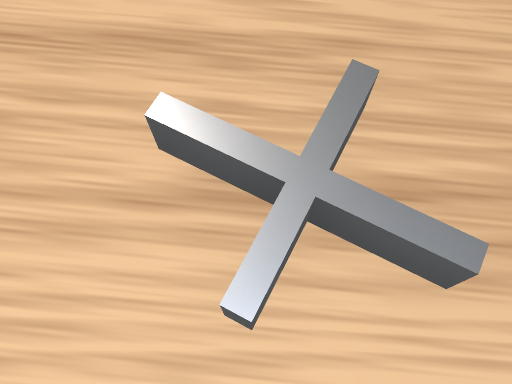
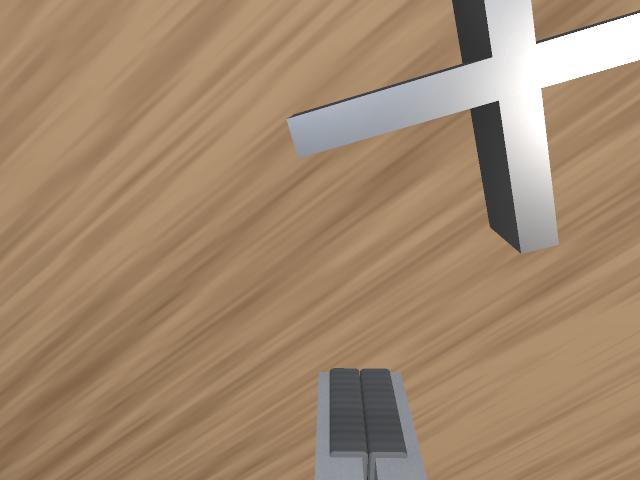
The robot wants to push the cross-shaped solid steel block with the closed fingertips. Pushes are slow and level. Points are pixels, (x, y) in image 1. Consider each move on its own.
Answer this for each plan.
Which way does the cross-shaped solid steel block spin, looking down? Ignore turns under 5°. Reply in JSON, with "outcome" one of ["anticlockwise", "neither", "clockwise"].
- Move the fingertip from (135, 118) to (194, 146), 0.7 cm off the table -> {"outcome": "neither"}
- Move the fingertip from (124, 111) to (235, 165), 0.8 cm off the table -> {"outcome": "neither"}
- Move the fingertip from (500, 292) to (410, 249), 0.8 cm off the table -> {"outcome": "neither"}
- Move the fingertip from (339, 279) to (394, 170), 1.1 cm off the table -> {"outcome": "anticlockwise"}
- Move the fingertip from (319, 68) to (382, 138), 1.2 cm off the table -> {"outcome": "clockwise"}
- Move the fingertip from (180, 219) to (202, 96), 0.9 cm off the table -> {"outcome": "clockwise"}
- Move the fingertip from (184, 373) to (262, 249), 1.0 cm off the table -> {"outcome": "neither"}
